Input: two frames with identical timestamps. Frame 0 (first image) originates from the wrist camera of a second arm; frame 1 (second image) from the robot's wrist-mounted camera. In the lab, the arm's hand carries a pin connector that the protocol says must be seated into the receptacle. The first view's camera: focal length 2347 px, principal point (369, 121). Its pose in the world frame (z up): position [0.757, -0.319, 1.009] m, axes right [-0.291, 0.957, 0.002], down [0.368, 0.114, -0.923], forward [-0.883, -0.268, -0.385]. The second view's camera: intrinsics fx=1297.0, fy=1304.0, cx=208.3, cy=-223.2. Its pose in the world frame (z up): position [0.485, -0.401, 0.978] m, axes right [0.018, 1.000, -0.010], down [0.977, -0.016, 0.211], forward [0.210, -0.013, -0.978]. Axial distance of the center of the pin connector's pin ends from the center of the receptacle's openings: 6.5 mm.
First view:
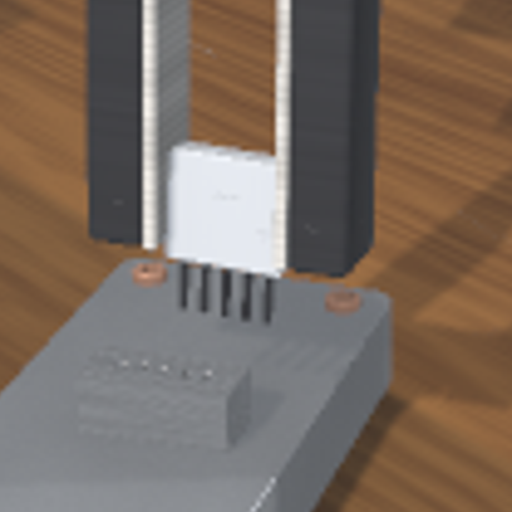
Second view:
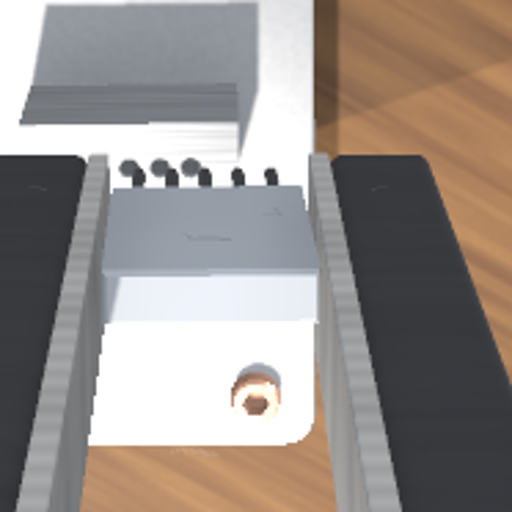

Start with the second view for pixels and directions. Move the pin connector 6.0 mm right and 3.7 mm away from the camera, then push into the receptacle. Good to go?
No. That move goes the wrong way. Swing the pin connector's back end 6.8° away from the camera, pivoting on its tip. Move the pin connector 6.0 mm left and 3.7 mm away from the camera. Then guide it straight in.
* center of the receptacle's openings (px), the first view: (163, 370)
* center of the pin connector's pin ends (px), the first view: (224, 315)
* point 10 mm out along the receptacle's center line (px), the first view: (160, 292)
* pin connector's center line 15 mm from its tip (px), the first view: (231, 191)
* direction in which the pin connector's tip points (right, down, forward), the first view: [-0.07, 0.95, 0.29]
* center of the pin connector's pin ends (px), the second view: (204, 173)
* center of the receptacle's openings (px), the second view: (129, 168)
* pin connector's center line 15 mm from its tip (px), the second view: (209, 265)
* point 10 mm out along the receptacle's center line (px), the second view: (120, 236)
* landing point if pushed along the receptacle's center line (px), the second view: (205, 133)
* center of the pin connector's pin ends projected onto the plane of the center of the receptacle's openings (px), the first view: (225, 365)

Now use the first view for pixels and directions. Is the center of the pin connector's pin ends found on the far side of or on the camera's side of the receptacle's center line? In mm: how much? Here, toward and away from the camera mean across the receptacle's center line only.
far side, 0.5 mm

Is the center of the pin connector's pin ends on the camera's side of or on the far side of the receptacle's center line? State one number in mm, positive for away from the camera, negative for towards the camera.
0.5
